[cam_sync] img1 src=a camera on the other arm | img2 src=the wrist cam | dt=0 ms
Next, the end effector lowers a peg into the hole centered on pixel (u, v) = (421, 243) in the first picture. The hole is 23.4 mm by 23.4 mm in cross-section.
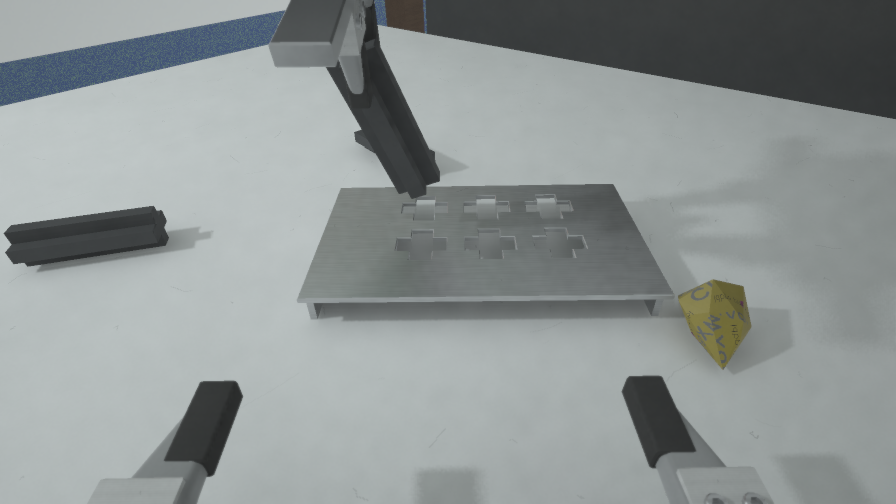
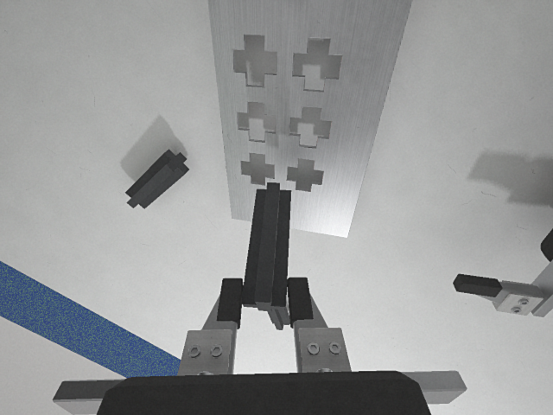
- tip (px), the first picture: (419,183)
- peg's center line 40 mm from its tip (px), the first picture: (381,109)
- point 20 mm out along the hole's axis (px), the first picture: (418,207)
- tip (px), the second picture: (274,192)
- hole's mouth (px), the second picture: (304,175)
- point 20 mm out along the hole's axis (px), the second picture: (300,192)
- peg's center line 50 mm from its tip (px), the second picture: (266,274)
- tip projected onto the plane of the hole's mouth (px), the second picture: (281,173)
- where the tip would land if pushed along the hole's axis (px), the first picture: (422,225)

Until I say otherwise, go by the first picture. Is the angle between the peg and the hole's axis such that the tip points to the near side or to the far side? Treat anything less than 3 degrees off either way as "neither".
far side

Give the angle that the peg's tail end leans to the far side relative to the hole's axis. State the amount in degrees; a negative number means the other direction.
-7

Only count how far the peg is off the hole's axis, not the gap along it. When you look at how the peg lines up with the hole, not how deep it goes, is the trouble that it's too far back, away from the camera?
Yes

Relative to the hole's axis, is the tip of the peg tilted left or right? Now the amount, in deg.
right, 20 degrees

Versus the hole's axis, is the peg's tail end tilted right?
no

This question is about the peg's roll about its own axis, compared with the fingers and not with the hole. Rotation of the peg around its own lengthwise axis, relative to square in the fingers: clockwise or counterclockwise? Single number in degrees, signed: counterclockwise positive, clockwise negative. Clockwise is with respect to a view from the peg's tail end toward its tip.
3
